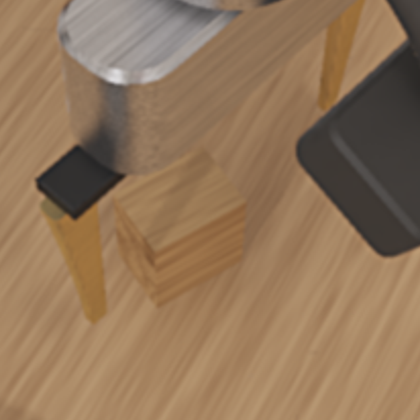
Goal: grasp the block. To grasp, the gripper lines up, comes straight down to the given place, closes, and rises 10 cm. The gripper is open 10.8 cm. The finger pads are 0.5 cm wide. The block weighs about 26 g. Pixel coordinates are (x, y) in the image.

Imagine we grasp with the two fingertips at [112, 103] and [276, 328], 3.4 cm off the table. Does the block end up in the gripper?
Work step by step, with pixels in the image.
Way in: clear.
The fingers overlap it by 0.8 cm from their tips.
Width at the pads: 2.6 cm
Once gripped, the pads press on it head-on.
Weight: about 26 g
Center of mass: [179, 228], 0.3 cm horizontally from the middle of where it's gripped
The pads can hold that.
Answer: Yes.
